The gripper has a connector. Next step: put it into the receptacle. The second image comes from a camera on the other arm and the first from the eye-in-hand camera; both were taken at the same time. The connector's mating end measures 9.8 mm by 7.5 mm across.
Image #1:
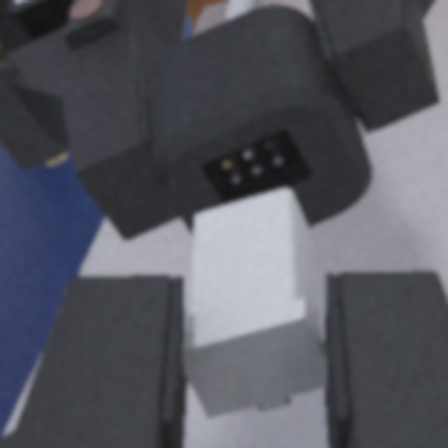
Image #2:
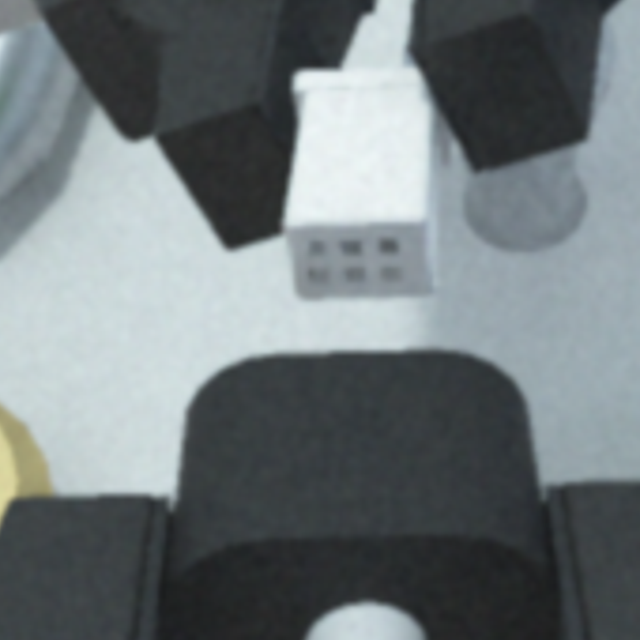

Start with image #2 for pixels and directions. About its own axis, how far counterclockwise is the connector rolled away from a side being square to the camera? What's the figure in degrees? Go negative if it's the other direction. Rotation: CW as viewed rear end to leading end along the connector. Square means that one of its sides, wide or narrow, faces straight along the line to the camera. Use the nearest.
-10

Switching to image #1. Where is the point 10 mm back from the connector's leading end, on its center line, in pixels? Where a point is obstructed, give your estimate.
(255, 309)

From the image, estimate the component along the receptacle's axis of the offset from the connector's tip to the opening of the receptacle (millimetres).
11.9

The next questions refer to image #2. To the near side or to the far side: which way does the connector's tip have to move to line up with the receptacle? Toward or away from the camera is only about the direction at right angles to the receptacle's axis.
Far side

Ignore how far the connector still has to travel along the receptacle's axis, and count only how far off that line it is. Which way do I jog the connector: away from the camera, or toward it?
away

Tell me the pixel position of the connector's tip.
(359, 261)

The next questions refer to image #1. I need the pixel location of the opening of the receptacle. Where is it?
(257, 171)

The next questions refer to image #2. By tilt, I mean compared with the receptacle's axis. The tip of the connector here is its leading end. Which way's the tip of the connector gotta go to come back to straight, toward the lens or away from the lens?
Toward

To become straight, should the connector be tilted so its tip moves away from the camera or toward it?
It should be tilted so its tip moves toward the camera.

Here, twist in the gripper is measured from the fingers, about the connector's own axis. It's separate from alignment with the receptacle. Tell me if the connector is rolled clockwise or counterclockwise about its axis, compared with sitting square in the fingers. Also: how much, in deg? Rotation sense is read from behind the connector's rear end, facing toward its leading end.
19 degrees counterclockwise

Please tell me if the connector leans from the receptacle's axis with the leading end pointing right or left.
Left

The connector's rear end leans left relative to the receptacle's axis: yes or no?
No

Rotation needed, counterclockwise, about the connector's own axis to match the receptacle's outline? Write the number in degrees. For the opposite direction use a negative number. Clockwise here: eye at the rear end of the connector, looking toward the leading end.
+5

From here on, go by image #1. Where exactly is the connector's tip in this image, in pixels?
(254, 228)

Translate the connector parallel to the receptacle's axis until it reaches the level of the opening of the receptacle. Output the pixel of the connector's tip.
(239, 143)

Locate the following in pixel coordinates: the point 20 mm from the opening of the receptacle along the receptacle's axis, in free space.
(287, 325)

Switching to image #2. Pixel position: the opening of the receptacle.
(361, 438)

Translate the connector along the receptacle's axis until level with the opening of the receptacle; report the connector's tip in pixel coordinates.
(361, 381)
